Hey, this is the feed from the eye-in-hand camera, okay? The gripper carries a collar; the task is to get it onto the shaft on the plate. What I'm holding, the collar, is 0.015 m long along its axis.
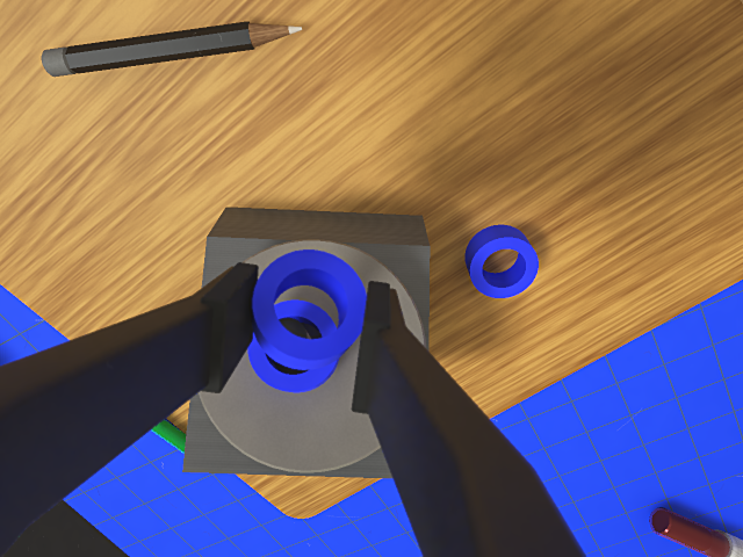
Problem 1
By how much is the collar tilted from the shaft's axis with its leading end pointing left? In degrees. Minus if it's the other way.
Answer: +11
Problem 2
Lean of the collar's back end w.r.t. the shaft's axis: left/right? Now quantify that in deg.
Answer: 11° right
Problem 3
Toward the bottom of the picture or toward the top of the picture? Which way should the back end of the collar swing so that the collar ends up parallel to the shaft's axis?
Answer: down
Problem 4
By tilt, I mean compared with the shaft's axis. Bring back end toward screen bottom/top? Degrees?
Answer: Toward screen bottom, 6°
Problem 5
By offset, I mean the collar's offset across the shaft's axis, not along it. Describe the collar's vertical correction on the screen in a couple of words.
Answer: Move it down
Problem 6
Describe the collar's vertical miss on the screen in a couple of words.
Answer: Too far up
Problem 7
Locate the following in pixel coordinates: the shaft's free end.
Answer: [286, 337]
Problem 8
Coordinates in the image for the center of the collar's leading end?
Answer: [305, 317]
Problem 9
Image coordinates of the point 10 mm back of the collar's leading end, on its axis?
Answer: [309, 307]
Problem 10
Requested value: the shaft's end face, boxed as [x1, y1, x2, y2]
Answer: [266, 317, 306, 357]
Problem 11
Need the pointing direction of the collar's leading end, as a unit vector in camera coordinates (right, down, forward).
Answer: [-0.22, 0.32, 0.92]
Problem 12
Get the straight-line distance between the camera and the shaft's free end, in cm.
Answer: 16.3 cm
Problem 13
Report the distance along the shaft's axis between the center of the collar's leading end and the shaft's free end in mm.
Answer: Can't tell exactly when looking along the axis: probably 2 to 19 mm. A look from the side would help.
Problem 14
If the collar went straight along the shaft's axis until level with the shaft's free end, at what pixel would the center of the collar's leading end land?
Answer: [306, 319]
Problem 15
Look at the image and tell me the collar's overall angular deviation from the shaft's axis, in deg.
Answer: 12
